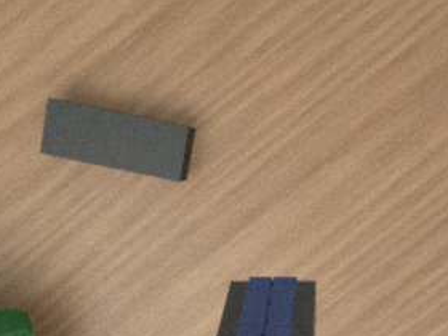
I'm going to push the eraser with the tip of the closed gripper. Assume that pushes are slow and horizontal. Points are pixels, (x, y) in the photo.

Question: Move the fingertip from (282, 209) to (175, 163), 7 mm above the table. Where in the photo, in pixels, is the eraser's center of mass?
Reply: (119, 140)

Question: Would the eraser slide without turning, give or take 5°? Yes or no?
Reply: Yes
